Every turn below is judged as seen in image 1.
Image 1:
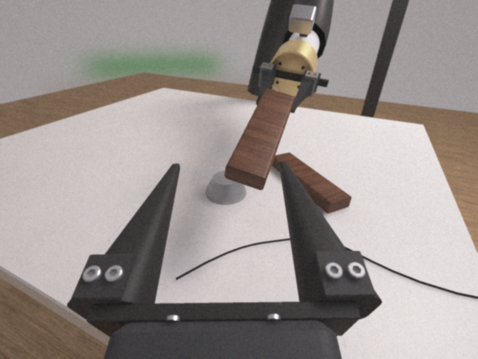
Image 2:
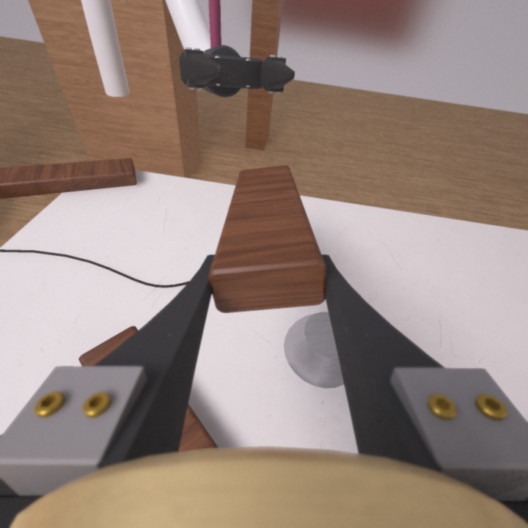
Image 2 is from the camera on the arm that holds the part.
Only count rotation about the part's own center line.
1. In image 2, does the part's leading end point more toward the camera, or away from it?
Away

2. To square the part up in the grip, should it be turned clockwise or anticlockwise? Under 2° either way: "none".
Anticlockwise
